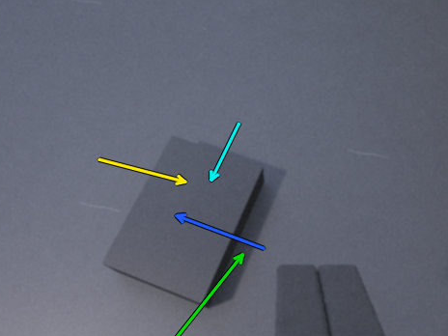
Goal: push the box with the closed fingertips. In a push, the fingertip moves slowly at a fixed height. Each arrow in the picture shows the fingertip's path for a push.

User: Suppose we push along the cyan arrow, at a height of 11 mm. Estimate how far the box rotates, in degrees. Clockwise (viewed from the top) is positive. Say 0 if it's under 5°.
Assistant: 0
